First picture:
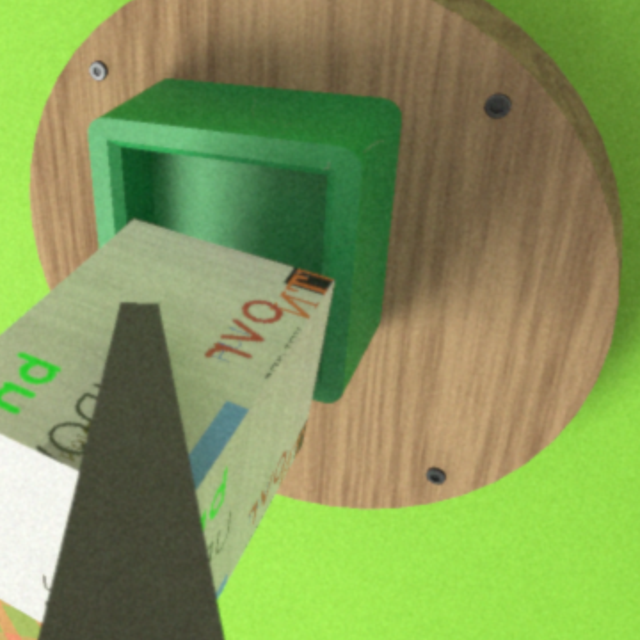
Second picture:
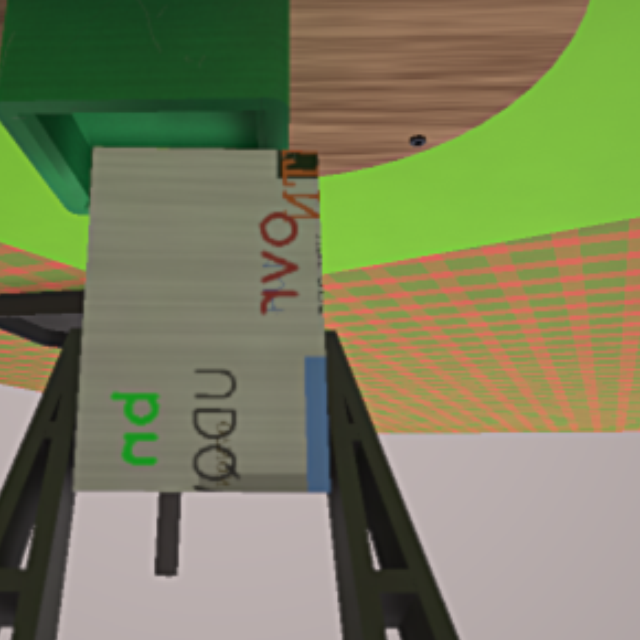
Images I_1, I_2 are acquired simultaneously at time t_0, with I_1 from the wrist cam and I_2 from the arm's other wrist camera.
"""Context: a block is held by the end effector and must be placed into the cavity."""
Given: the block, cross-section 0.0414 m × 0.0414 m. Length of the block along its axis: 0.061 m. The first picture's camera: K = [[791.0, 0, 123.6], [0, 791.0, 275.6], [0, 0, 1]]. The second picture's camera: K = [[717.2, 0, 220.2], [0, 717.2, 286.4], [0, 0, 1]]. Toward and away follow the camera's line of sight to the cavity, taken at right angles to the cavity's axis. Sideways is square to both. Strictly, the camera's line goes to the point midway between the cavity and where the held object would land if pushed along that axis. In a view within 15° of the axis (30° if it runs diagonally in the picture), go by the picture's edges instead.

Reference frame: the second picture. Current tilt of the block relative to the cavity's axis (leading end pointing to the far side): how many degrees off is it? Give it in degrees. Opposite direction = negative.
0
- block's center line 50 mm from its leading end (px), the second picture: (202, 433)
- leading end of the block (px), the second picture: (205, 193)
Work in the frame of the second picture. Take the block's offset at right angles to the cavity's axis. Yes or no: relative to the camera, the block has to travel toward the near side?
No
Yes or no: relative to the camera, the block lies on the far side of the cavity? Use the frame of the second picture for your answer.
No
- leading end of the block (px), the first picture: (220, 333)
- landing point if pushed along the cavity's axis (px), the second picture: (207, 157)
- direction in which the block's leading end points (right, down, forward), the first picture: [0.51, -0.48, 0.71]
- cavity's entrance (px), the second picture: (159, 167)
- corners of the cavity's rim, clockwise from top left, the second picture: (30, 118), (255, 116), (261, 205), (88, 205)
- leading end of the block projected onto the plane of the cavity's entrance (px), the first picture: (236, 312)
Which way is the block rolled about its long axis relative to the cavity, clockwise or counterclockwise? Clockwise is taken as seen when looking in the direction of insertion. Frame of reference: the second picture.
clockwise
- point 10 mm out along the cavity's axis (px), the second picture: (157, 209)
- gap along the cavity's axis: 8 mm
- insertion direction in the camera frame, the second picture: [0.03, -0.96, 0.28]
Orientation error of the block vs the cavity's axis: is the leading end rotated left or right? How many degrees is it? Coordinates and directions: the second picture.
left, 2°
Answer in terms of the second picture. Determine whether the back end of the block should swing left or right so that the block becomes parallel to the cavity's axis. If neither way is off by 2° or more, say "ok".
ok
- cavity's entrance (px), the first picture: (214, 262)
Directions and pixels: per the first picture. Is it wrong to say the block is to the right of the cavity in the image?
No
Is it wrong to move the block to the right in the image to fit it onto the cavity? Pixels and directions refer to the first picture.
Yes
